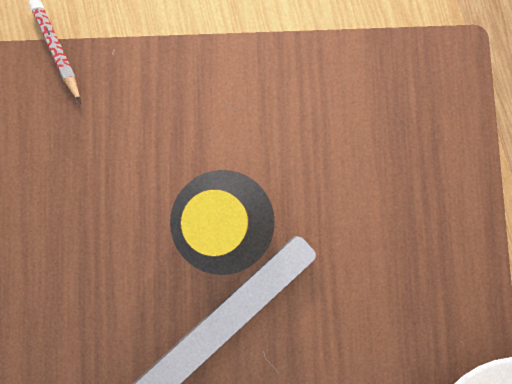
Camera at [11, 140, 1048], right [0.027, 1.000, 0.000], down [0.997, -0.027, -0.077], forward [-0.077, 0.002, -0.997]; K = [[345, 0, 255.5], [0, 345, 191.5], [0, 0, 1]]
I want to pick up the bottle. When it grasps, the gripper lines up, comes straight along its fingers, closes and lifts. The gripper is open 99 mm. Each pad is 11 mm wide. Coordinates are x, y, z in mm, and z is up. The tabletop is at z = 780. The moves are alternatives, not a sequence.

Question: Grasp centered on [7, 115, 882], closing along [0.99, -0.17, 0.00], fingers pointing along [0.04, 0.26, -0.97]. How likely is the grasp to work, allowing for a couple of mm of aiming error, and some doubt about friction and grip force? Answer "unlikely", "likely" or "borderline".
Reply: likely

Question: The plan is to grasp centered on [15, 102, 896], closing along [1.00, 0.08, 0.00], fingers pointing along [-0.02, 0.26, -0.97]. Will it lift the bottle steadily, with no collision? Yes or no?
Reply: No

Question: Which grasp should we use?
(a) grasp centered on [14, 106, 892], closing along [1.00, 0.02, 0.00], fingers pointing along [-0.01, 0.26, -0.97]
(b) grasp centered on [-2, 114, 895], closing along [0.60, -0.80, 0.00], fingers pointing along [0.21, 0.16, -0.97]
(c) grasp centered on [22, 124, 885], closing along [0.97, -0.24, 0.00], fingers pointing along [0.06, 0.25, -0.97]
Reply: (c)

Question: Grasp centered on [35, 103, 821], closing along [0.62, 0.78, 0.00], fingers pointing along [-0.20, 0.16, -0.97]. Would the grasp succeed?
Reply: No.

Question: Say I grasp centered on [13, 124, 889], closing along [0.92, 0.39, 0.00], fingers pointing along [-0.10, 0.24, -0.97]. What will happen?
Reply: It's held firmly, and lifts cleanly.
